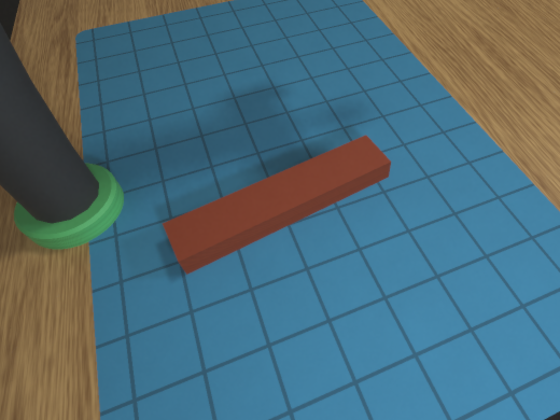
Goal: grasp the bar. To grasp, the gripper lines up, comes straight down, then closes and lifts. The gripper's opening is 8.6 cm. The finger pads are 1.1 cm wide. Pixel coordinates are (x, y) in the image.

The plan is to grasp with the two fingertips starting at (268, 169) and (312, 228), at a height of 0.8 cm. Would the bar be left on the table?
No
